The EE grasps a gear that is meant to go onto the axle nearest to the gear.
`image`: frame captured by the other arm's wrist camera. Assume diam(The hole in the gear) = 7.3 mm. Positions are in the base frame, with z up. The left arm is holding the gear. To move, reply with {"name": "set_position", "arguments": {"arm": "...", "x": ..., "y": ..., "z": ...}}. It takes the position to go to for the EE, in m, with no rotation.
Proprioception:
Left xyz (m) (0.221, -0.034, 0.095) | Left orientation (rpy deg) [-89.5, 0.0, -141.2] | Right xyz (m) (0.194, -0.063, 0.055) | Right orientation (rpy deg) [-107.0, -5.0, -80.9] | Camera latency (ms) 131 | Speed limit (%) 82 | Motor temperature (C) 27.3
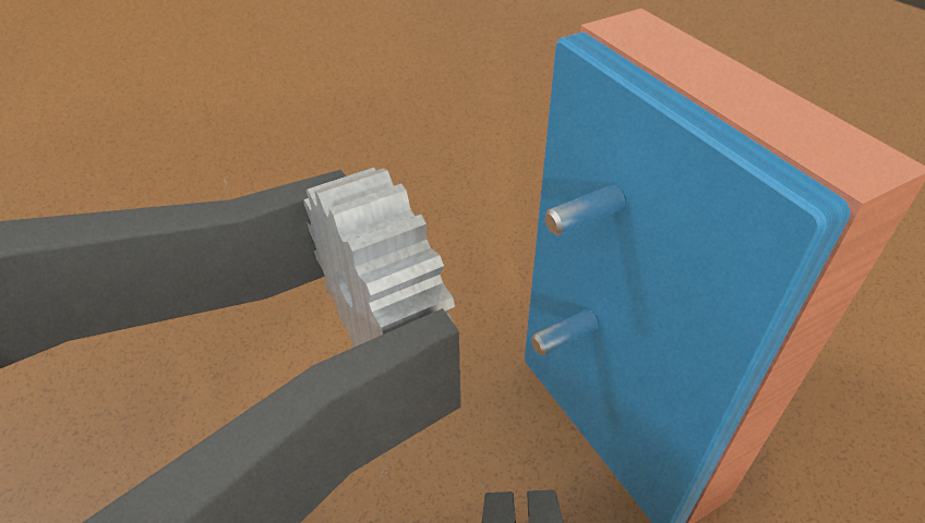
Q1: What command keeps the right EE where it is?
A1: {"name": "set_position", "arguments": {"arm": "right", "x": 0.194, "y": -0.063, "z": 0.055}}
